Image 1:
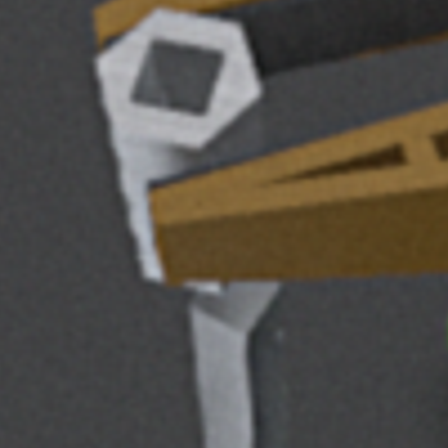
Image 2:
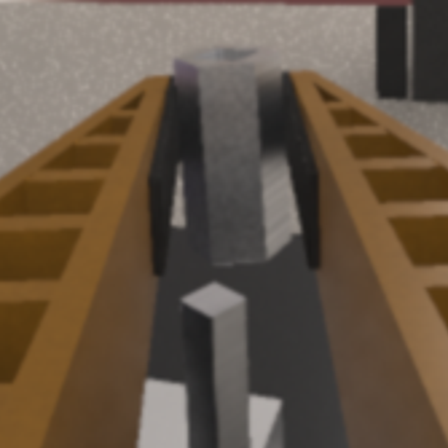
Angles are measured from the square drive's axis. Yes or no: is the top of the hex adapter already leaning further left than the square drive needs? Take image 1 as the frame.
yes

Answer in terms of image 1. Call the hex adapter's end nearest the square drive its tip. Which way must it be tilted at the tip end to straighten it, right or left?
left

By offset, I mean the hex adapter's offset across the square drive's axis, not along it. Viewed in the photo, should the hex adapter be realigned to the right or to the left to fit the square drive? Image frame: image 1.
Right

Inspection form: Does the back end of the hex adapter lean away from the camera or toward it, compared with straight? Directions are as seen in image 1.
The back end leans 2° toward the camera.

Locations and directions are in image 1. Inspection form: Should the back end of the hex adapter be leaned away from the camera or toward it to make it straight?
The back end should be leaned 2° away from the camera.

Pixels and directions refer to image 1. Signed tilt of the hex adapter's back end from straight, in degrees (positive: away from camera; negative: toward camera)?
-2°

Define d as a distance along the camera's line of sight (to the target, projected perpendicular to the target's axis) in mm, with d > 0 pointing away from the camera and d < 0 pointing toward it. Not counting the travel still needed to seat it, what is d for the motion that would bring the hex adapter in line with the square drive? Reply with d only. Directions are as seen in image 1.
-3.3

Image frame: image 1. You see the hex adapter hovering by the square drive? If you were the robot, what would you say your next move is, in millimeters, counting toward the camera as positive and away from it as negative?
+3.3 mm

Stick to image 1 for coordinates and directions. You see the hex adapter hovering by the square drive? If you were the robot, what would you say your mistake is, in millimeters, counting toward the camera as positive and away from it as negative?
-3.3 mm

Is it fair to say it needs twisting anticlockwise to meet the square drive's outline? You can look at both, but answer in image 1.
No
